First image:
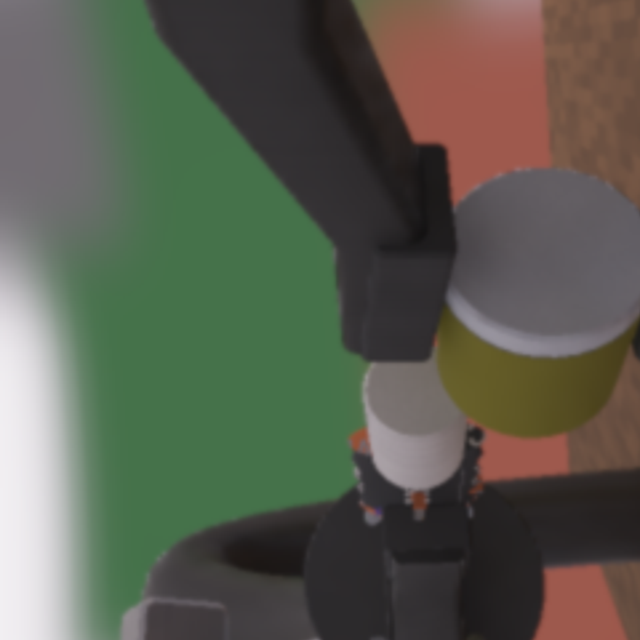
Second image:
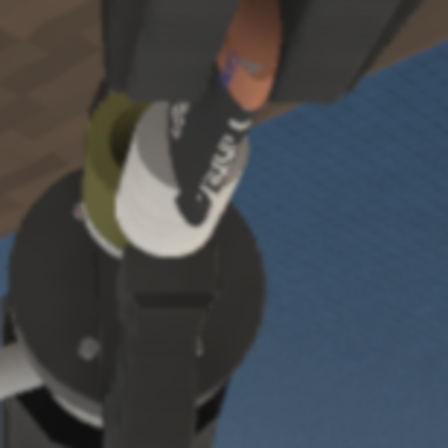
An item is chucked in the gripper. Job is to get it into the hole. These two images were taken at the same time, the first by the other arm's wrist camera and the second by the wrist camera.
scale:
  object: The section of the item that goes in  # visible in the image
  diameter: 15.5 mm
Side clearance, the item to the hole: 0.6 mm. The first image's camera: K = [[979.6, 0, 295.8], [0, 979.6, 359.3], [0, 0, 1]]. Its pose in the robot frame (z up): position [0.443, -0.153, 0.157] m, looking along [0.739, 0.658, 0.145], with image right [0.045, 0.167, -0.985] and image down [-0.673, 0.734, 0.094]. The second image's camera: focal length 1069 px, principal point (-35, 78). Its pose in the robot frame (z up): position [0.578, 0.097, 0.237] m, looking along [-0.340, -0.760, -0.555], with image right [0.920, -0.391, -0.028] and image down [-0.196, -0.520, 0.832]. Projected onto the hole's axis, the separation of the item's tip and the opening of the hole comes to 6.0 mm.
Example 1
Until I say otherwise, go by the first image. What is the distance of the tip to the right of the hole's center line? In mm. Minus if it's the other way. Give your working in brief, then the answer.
Tip at (416, 388), hole at (526, 358)
Gap along the axis ≈ 6.0 mm
Pushed straight in, it lands at (416, 368)
Its miss has a component of 109.1 px to the left
Scale that way ≈ 7.31 px/mm
Offset = 109.1 / 7.31 = 14.9 mm
So: -14.9

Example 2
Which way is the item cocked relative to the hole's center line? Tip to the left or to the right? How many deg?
1 degree right

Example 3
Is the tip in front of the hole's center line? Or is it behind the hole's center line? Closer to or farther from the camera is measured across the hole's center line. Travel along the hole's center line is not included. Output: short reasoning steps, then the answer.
The first image: tip at (416, 388), hole at (526, 358)
The second image: tip at (164, 211), hole at (158, 142)
Let g be the gap along the axis, d the offset away from the first image's camera, and s the offset to the right in the first image
s ≈ -14.9 mm
In the first image it looks 7.0 mm out along the axis: 0.5 g - 0.86 d - 0.09 s = 7.0
In the second image it looks -10.6 mm out along the axis: 0.46 g + 0.33 d + 0.83 s = -10.6
Solving: g = 6.0 mm, d = -3.1 mm
So: in front

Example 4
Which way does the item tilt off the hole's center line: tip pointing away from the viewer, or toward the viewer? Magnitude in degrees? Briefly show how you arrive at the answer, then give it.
Tip at (416, 388)
50 mm back along its center line: (417, 491)
If it were straight, that would be at (418, 510)
The difference has a component of 19.2 px away from the viewer
At about 4.96 px/mm, that's 19.2 / 4.96 = 3.9 mm
Its back end leans asin(3.9 / 50) = 4° that way, so its tip points toward the viewer
So: 4 degrees toward
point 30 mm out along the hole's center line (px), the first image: (510, 447)
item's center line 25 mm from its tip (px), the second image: (193, 138)
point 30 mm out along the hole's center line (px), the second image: (173, 48)
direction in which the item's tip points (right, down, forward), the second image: [0.00, 0.51, 0.86]
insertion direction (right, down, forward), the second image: [0.08, 0.51, 0.86]
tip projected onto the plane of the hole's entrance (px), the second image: (161, 226)
